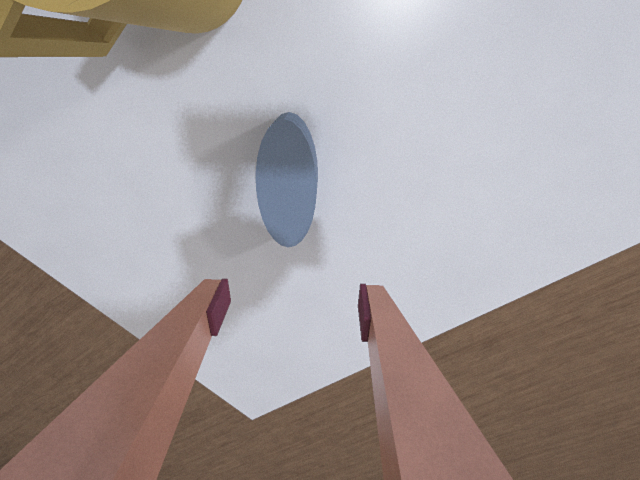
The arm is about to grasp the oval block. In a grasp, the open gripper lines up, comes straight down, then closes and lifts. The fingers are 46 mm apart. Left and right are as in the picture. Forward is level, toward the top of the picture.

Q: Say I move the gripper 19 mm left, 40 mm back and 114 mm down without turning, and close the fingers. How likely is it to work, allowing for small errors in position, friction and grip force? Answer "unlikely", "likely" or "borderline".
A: unlikely

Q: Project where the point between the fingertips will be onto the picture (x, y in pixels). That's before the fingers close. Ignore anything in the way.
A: [285, 234]
